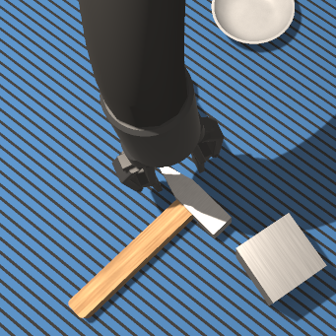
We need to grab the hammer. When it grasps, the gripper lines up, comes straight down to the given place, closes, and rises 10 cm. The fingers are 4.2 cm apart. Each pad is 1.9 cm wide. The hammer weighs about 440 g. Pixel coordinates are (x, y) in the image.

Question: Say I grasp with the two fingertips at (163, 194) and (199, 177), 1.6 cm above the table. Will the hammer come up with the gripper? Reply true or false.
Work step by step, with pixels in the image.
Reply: Way in: clear.
The fingers overlap it by 1.0 cm from their tips.
Width at the pads: 2.6 cm
Once gripped, the pads press on it about 10° from head-on.
Weight: about 440 g
Center of mass: (190, 207), 2.4 cm horizontally from the middle of where it's gripped
The pads can hold that.
Answer: true
